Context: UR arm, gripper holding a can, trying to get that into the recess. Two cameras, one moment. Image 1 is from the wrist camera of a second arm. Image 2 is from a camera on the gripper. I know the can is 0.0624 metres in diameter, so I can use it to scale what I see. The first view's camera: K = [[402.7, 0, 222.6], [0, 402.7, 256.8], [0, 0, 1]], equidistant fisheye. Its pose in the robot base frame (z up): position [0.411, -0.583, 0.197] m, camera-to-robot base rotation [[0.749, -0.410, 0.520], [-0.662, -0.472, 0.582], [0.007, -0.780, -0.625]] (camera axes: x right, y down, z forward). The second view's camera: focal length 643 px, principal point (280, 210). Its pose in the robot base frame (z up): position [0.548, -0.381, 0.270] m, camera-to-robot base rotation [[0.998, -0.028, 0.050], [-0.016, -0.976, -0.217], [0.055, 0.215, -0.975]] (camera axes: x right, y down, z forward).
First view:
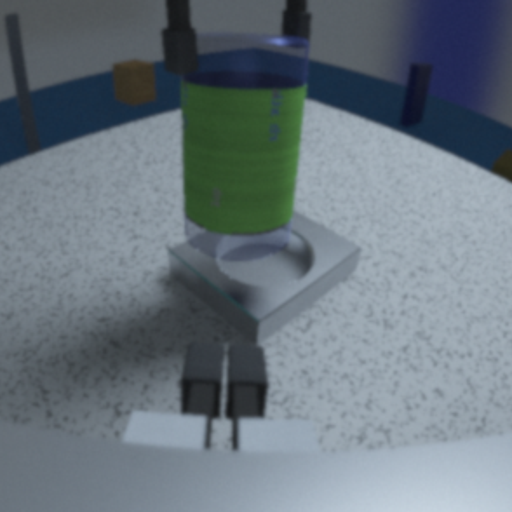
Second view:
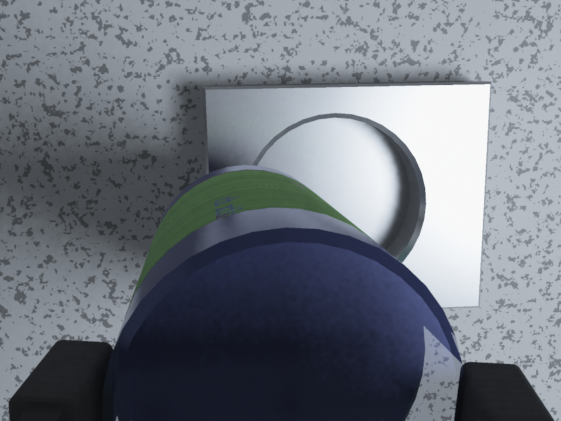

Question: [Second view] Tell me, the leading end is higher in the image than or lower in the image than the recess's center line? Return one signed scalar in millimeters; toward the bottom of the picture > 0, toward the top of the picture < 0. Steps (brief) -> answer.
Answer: Leading end at (246, 256), recess at (335, 206)
Gap along the axis ≈ 36.5 mm
Pushed straight in, it lands at (246, 229)
Its miss has a component of 22.2 px toward the bottom of the picture
Scale that way ≈ 2.47 px/mm
Offset = 22.2 / 2.47 = 9.0 mm
Answer: 9.0

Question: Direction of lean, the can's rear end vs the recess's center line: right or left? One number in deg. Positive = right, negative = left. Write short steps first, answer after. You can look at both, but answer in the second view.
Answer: Leading end at (246, 256)
50 mm back along its center line: (258, 299)
If it were straight, that would be at (247, 309)
The difference has a component of 11.9 px right
At about 3.79 px/mm, that's 11.9 / 3.79 = 3.1 mm
Its rear end leans asin(3.1 / 50) = 4° that way, so its leading end points left
Answer: 4

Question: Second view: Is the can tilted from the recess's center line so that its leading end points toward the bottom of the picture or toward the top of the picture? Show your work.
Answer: Leading end at (246, 256)
50 mm back along its center line: (258, 299)
If it were straight, that would be at (247, 309)
The difference has a component of 9.4 px toward the top of the picture
At about 3.58 px/mm, that's 9.4 / 3.58 = 2.6 mm
Its rear end leans asin(2.6 / 50) = 3° that way, so its leading end points toward the bottom of the picture
Answer: Down

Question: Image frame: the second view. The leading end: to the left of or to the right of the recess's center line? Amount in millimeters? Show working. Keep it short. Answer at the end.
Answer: Leading end at (246, 256), recess at (335, 206)
Gap along the axis ≈ 36.5 mm
Pushed straight in, it lands at (246, 229)
Its miss has a component of 88.8 px left
Scale that way ≈ 2.52 px/mm
Offset = 88.8 / 2.52 = 35.2 mm
Answer: 35.2 mm left
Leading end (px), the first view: (237, 233)
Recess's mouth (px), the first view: (264, 251)
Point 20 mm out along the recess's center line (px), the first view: (266, 228)
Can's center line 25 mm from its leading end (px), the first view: (239, 195)
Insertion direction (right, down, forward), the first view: [-0.01, 0.78, 0.63]
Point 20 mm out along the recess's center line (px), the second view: (342, 217)
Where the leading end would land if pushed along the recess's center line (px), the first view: (235, 279)
